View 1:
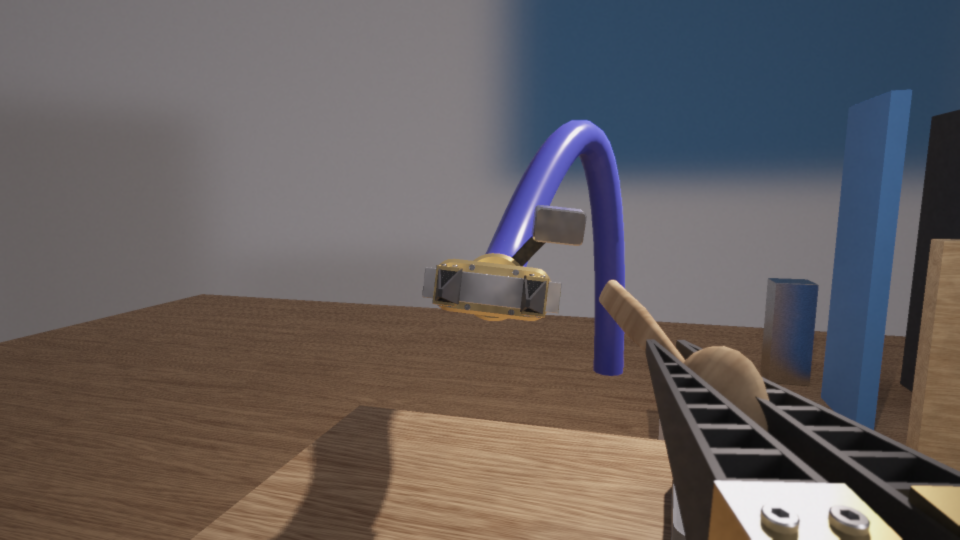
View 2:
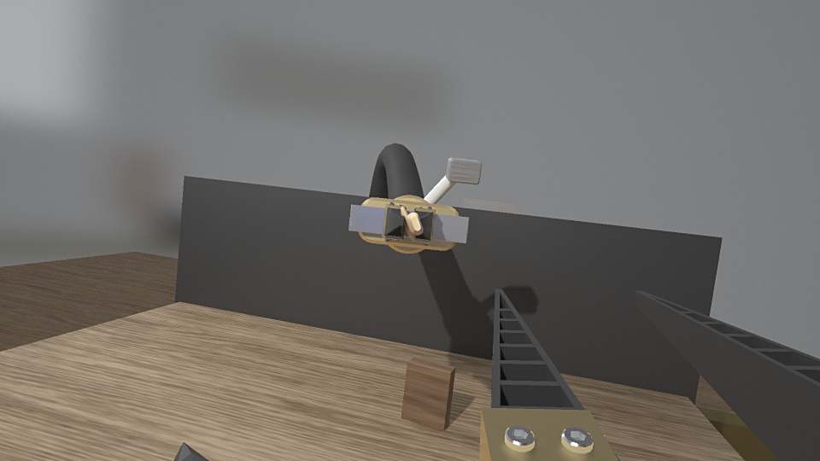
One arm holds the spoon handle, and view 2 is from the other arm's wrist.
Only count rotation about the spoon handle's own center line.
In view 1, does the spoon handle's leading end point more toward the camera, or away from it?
Away
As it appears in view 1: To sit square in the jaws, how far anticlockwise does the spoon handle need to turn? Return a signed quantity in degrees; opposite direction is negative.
26
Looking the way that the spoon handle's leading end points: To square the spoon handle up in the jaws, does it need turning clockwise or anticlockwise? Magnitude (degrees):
Anticlockwise, 26 deg
